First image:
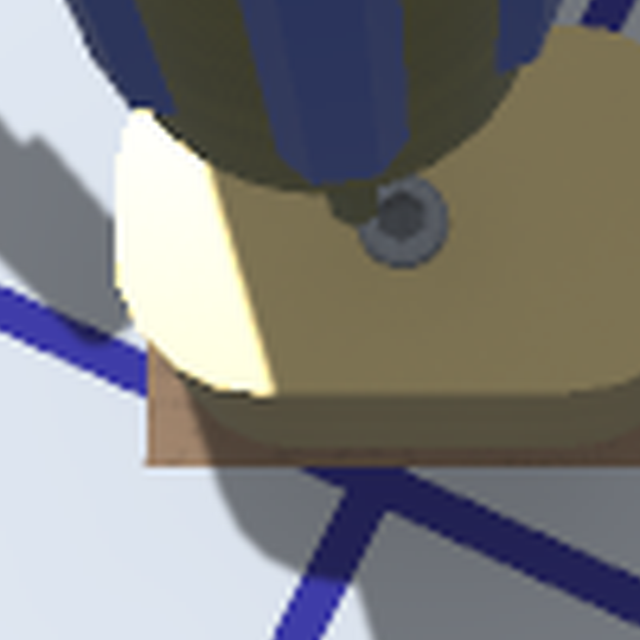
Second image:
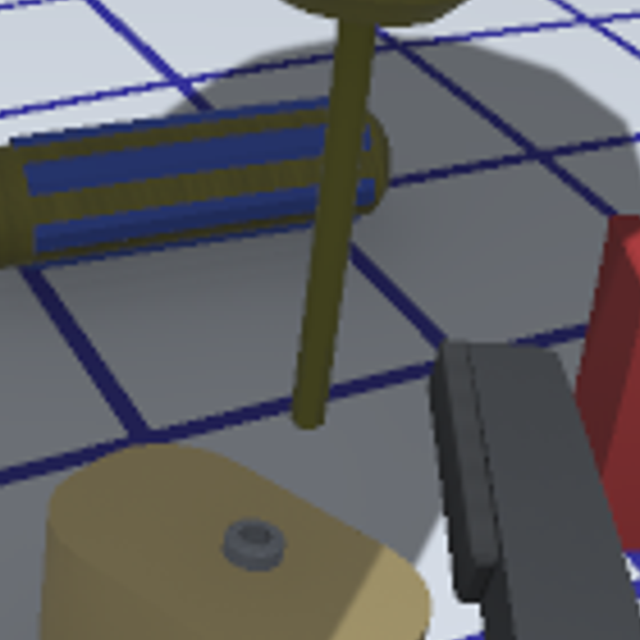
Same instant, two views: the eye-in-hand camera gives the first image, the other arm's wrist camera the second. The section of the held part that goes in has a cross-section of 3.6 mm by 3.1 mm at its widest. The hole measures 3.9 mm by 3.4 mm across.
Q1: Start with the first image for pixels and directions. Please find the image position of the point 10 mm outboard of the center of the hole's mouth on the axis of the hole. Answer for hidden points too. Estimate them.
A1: [393, 183]

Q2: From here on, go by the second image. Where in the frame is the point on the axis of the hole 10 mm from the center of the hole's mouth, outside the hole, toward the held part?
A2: [268, 457]

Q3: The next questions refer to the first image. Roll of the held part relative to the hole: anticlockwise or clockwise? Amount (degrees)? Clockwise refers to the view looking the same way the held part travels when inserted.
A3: Unclear from this view: probably between 13° clockwise and 17° anticlockwise. A closer look or another angle would help.

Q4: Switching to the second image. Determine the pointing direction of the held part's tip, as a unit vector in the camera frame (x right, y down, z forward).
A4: [-0.02, 0.81, 0.59]

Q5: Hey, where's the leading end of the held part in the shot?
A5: [306, 422]

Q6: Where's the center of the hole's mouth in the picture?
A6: [255, 534]

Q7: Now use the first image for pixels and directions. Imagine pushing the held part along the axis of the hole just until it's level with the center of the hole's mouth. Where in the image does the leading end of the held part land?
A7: [368, 249]

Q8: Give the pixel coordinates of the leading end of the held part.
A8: [355, 202]

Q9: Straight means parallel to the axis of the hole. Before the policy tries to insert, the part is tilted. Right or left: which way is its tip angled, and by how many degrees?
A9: Left, 2 degrees

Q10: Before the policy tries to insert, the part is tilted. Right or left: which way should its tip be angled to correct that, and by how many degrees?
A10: Right, 2 degrees

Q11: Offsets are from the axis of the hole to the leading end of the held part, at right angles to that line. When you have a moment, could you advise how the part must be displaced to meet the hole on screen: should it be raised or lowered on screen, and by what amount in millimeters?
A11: Raised, 2.4 mm

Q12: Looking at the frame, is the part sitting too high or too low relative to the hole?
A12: Too low

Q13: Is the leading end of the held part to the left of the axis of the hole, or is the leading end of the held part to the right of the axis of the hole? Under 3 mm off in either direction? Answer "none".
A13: none

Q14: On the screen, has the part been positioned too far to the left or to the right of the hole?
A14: It has been positioned too far to the left.

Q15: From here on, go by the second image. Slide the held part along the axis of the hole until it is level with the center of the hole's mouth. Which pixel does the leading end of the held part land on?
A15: [285, 535]

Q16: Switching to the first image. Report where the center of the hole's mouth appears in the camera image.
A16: [401, 216]

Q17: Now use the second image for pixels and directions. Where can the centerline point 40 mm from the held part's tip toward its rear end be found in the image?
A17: [355, 45]

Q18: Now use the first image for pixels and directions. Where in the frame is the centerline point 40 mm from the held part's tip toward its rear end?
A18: [329, 26]

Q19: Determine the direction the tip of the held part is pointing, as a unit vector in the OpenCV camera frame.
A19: [0.00, 0.24, 0.97]

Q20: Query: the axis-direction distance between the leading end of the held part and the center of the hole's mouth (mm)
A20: 14.5 mm

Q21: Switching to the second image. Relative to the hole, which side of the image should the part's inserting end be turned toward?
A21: Left
